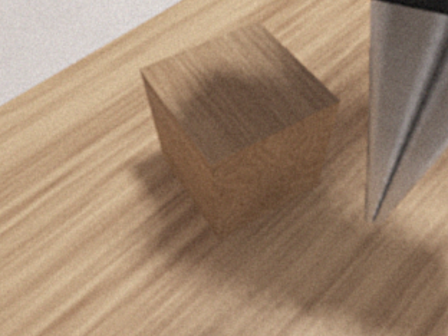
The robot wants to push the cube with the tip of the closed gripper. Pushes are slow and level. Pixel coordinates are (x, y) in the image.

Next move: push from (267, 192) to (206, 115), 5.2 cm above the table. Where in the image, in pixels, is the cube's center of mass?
(238, 133)

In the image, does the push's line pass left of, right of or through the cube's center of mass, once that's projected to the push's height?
Left of it

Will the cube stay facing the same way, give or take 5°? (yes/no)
no
